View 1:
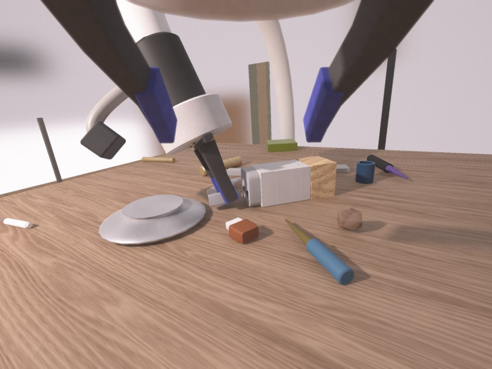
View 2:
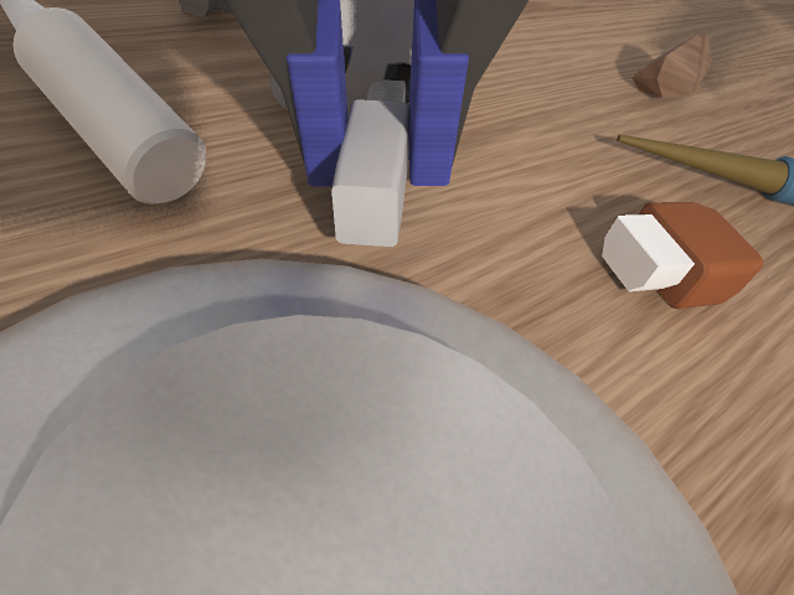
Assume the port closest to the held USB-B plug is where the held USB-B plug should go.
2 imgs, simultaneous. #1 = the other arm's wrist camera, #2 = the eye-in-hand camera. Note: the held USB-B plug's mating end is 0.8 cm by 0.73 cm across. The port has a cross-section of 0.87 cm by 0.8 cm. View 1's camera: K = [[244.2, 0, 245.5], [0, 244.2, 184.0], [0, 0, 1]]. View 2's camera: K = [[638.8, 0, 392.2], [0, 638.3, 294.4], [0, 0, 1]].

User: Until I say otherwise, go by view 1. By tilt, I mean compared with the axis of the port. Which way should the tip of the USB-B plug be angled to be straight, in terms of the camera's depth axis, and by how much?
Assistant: Away from the camera, 2°
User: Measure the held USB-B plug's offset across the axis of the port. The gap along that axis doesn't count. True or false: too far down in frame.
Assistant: False
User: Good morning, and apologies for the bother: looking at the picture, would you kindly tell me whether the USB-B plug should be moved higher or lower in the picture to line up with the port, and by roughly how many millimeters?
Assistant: Lower, by 0.8 mm
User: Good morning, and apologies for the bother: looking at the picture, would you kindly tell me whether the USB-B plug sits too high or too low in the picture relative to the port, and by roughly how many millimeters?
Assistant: Too high, by 0.8 mm
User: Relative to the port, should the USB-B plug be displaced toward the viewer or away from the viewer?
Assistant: Toward the viewer
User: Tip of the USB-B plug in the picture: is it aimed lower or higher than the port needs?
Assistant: higher
